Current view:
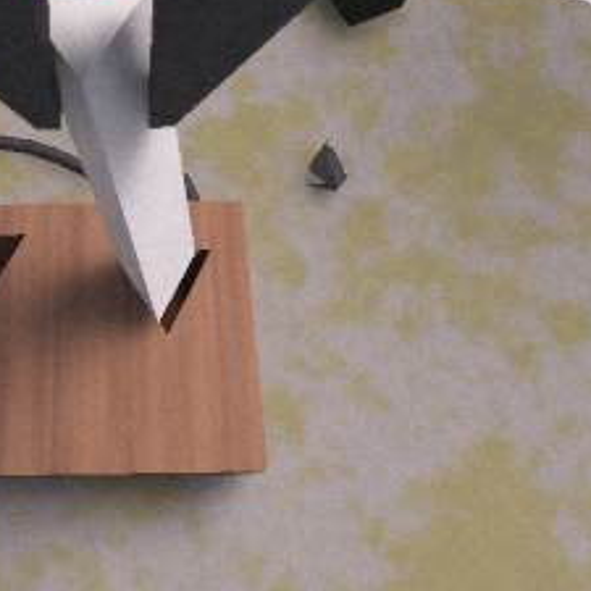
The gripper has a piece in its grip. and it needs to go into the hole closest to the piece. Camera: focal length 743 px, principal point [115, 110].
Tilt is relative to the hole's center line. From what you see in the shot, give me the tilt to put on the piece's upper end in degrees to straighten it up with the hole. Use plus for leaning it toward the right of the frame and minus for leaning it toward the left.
8°

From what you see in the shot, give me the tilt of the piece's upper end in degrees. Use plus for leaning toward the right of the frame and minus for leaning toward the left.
-8°

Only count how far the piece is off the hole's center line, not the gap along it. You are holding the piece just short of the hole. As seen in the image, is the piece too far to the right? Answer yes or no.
No

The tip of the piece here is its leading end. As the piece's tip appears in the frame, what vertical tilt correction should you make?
Tip tilted up

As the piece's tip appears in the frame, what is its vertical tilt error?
Tip tilted down

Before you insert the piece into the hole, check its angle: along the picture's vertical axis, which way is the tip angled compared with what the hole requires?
Down
